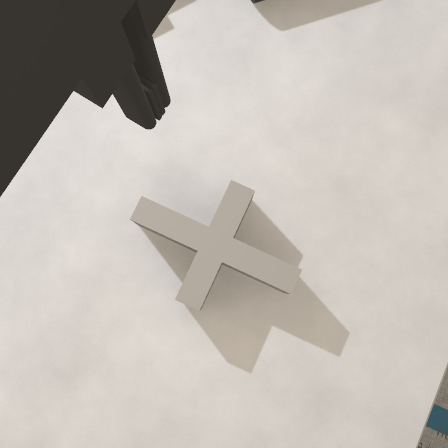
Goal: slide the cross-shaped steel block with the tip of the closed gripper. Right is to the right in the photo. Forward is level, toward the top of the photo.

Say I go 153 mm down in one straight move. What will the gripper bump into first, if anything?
Nothing
